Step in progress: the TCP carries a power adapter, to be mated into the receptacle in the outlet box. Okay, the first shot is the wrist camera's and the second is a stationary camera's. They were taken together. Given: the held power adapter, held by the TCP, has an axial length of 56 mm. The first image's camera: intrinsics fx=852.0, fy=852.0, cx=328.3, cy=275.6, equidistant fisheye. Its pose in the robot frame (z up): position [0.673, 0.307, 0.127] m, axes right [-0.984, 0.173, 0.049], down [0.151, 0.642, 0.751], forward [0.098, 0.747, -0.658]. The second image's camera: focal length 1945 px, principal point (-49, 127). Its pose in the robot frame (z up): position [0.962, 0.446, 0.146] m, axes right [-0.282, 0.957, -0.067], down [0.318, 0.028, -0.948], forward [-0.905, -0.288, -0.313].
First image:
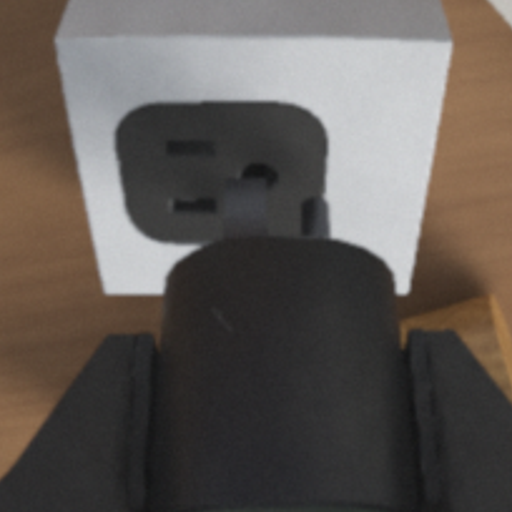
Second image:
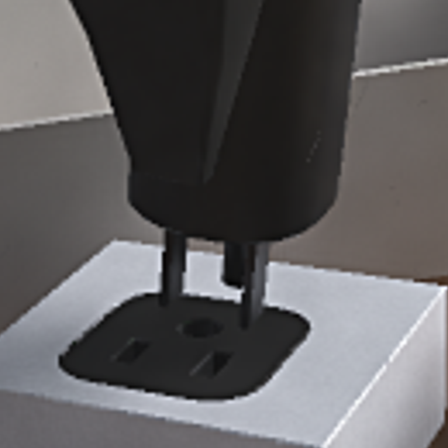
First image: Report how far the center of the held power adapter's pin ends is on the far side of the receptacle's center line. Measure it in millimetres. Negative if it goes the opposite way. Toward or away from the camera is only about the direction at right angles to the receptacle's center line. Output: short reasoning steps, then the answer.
The first image: tip at (279, 204), receptacle at (222, 178)
The second image: tip at (222, 297), receptacle at (185, 343)
Let g be the gap along the axis, d the offset away from the first image's camera, and s the offset to the right in the first image
s ≈ 9.4 mm
In the first image it looks 3.7 mm out along the axis: 0.67 g + 0.74 d - 0.04 s = 3.7
In the second image it looks 6.7 mm out along the axis: 0.91 g - 0.18 d + 0.38 s = 6.7
Solving: g = 3.8 mm, d = 2.0 mm
Answer: 2.0
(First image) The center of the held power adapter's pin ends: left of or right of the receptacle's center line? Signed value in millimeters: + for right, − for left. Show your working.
Tip at (279, 204), receptacle at (222, 178)
Gap along the axis ≈ 3.8 mm
Pushed straight in, it lands at (278, 188)
Its miss has a component of 56.9 px right
Scale that way ≈ 6.07 px/mm
Offset = 56.9 / 6.07 = 9.4 mm
Answer: 9.4
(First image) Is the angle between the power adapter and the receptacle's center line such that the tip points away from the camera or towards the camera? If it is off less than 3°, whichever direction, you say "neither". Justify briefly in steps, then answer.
If it were straight, the power adapter would be seen about 44° from end-on
It's seen about 51° from end-on
Its tail end leans 51 - 44 = 7° away from the camera, so its tip points towards the camera
Answer: towards
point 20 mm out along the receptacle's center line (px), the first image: (217, 269)
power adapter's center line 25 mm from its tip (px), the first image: (280, 338)
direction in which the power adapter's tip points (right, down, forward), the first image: [-0.04, -0.82, 0.56]
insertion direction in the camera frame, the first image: [-0.05, -0.75, 0.66]
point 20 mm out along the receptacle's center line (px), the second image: (181, 217)
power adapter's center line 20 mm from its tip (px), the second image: (234, 176)
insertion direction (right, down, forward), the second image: [0.07, 0.95, 0.31]
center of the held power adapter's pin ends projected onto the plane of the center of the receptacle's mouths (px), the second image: (223, 321)
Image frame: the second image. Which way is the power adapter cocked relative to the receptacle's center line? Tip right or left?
left
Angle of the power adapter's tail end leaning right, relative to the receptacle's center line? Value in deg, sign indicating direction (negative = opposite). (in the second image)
6
